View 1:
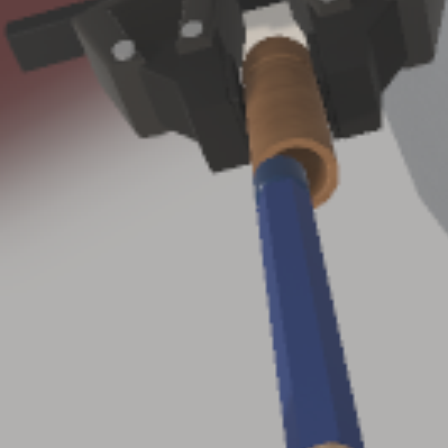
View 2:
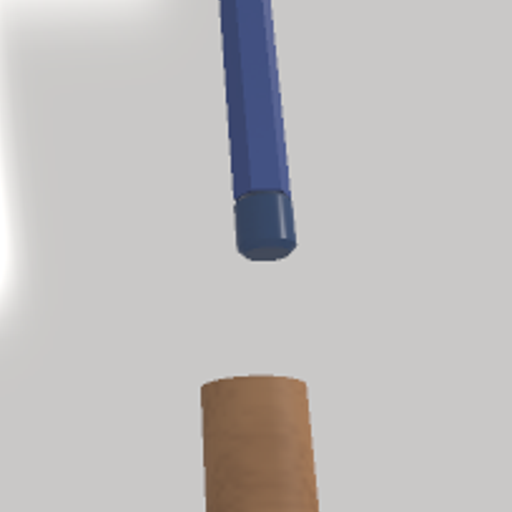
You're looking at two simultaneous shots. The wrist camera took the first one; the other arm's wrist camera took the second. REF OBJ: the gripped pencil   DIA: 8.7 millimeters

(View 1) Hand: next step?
Swing the gripped pencil's tail end 3° away from the viewer, pivoting on its leading end. Shift the gripped pencil 2.9 mm to the right and 10.2 mm away from the viewer. Then slide it straight in.
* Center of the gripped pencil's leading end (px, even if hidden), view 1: [279, 176]
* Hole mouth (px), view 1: [296, 176]
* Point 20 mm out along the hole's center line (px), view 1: [307, 236]
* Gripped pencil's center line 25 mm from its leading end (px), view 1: [292, 256]
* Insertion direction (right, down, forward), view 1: [-0.11, -0.42, 0.90]
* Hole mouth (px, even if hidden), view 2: [253, 387]
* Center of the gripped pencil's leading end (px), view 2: [267, 254]
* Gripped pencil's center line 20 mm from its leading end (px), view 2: [256, 131]
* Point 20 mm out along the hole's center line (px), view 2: [244, 259]
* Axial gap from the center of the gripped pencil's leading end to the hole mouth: 16.9 mm
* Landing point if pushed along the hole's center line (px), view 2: [277, 370]
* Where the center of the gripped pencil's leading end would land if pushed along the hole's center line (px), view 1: [272, 129]
